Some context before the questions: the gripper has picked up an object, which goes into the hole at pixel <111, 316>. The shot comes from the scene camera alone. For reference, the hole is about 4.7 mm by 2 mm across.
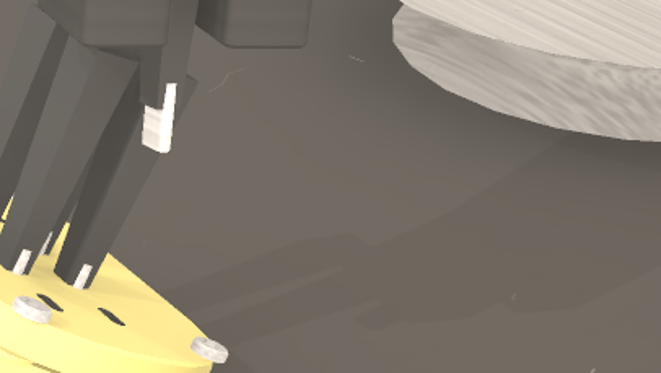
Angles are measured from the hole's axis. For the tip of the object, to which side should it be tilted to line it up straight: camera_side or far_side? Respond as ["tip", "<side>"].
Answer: ["tip", "camera_side"]
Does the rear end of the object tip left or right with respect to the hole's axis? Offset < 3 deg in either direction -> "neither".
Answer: Left
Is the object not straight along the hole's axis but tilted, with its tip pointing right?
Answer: Yes
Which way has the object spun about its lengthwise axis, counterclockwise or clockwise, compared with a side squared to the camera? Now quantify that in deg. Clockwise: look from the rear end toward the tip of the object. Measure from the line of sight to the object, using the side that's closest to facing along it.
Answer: 34 deg counterclockwise
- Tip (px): [155, 147]
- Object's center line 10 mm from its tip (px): [164, 60]
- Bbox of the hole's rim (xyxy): [98, 307, 125, 325]
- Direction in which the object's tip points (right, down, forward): [-0.07, 0.93, 0.36]
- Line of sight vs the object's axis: 74 deg
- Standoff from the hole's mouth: 20 mm
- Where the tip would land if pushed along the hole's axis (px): [85, 305]
